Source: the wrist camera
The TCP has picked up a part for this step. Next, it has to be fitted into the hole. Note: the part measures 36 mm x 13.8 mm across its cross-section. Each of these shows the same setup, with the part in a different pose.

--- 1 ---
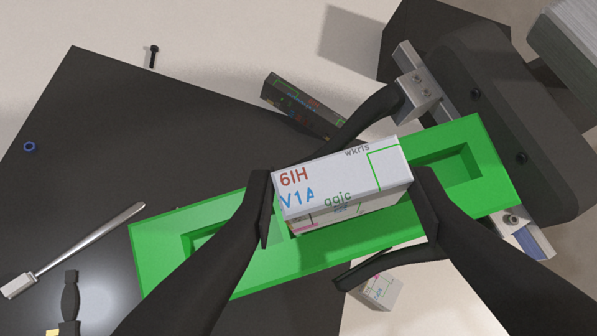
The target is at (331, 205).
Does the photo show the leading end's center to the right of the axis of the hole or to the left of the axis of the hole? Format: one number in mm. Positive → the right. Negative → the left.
+2.2
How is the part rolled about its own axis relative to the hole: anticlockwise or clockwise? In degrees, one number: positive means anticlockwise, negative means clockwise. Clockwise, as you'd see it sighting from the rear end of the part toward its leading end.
-1
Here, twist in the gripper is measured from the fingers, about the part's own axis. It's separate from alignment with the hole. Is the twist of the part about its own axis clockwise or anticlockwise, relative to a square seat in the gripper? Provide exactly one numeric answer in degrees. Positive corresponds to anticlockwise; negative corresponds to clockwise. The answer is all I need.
+16
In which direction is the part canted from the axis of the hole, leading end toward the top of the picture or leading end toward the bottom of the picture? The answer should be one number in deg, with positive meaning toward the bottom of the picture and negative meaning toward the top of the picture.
+1
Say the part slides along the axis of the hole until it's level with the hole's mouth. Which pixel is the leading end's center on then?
(337, 206)
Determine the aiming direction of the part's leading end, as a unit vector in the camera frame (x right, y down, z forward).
[0.08, 0.29, 0.95]

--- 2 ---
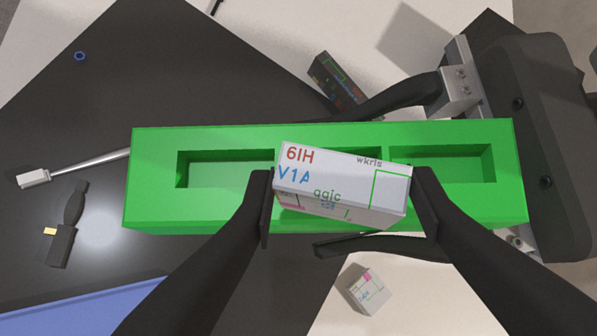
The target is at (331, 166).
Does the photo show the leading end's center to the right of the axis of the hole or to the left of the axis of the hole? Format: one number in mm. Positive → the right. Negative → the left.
+1.2
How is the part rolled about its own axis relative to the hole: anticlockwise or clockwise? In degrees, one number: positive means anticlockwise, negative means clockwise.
-13
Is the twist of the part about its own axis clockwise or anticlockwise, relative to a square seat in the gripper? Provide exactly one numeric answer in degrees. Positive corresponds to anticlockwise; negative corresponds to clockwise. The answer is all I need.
-13
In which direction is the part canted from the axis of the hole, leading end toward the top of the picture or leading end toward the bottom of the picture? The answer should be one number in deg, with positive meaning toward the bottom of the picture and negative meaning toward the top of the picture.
0
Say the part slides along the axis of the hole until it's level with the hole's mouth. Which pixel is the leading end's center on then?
(336, 200)
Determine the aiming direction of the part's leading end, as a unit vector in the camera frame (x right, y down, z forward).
[0.05, 0.27, 0.96]

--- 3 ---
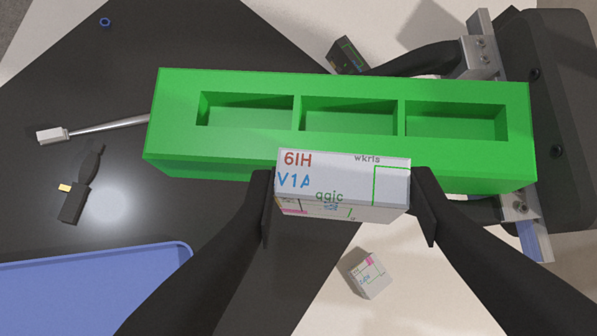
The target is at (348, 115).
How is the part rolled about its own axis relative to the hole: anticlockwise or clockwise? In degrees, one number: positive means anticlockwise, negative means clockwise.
-2
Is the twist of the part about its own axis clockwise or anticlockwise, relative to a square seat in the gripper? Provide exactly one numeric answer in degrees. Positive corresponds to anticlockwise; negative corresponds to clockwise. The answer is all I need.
-7
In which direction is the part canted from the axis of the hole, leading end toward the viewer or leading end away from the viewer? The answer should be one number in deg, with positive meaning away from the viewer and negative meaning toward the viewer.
0
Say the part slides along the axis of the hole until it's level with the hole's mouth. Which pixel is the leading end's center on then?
(337, 200)
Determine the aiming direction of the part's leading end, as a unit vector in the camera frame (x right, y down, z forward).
[0.06, 0.27, 0.96]

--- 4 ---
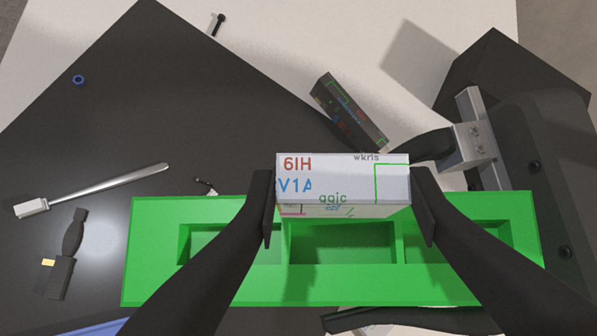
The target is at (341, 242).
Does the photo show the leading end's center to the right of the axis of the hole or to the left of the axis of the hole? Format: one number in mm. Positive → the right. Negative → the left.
-3.0
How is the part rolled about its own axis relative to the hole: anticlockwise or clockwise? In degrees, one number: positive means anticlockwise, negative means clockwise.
-1
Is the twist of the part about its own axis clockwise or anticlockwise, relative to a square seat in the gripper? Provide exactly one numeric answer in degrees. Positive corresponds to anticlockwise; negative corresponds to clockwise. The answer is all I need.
-1
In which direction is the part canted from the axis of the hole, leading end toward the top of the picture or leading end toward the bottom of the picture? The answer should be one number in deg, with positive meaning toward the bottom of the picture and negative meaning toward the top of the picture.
-1
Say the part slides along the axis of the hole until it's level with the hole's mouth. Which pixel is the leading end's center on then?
(332, 199)
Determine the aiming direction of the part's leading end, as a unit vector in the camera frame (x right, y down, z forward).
[0.00, 0.25, 0.97]

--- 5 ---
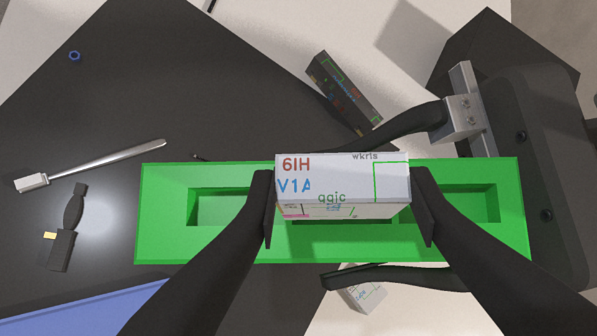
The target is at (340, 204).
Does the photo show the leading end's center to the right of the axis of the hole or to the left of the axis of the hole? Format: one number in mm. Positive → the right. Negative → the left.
-2.2
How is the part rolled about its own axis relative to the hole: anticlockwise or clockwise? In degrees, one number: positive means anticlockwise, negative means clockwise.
0
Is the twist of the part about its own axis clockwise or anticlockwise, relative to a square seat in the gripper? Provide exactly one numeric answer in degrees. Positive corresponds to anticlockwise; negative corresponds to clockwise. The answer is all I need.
0
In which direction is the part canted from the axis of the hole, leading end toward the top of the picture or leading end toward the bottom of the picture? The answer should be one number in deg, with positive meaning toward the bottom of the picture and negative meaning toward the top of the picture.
+3
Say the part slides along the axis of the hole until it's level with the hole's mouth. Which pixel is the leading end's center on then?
(334, 202)
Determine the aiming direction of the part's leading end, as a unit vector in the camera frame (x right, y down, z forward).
[0.05, 0.27, 0.96]

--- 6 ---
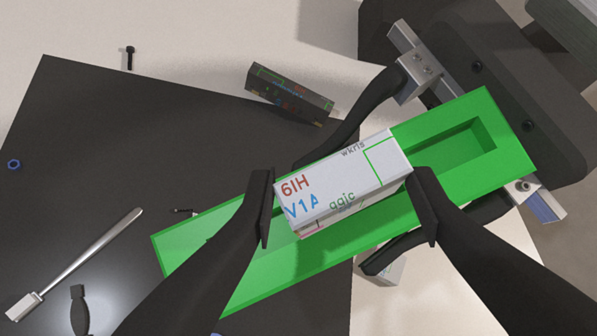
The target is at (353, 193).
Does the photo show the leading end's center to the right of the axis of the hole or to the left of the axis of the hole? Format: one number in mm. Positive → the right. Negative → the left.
-6.3
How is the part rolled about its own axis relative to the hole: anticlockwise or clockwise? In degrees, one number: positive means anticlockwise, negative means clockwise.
+2
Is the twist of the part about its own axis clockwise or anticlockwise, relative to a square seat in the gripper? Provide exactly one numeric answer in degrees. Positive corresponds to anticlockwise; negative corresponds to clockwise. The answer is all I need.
+26
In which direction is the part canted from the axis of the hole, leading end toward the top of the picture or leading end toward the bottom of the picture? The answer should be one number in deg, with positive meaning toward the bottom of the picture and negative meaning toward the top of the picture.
+2
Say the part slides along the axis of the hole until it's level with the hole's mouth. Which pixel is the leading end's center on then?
(337, 202)
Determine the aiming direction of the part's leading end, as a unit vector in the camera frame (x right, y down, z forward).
[0.08, 0.25, 0.96]

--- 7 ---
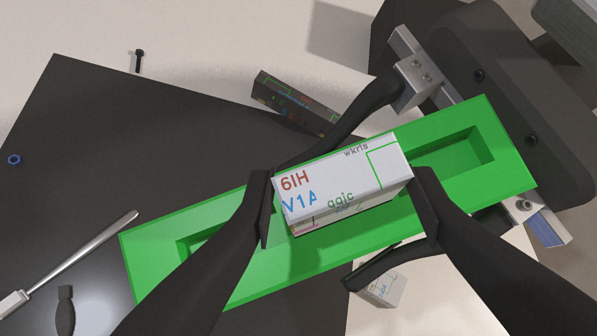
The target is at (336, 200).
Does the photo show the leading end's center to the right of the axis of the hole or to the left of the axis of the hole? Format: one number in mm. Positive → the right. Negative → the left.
0.0
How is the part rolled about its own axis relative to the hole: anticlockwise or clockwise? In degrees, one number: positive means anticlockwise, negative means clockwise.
0
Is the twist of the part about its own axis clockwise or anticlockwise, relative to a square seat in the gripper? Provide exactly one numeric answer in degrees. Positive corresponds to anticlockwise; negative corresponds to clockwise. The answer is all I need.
+21
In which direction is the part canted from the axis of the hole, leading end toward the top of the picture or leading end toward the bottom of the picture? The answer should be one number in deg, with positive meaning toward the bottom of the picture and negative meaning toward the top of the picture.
0
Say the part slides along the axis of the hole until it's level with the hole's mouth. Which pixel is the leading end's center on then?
(336, 200)
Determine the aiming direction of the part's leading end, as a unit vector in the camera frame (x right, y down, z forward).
[0.05, 0.27, 0.96]

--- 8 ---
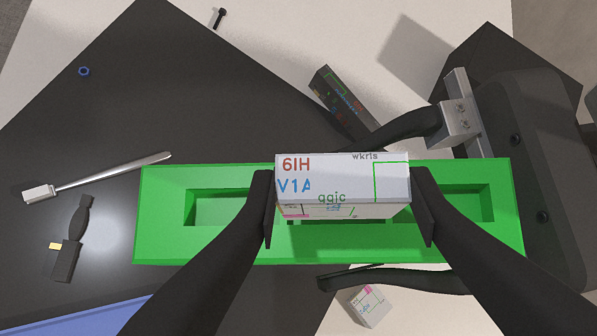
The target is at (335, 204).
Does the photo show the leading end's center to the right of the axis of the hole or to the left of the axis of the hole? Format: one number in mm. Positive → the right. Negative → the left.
0.0
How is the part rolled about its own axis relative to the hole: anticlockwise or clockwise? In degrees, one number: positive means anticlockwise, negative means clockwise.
0
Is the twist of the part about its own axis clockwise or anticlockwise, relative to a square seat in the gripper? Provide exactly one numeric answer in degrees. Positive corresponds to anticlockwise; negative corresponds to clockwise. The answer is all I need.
0
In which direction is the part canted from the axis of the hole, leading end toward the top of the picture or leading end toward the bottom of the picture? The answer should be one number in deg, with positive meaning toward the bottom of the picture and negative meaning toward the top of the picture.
0
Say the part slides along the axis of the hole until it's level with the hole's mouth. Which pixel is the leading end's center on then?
(335, 204)
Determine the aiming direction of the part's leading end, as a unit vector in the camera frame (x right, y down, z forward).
[0.05, 0.27, 0.96]
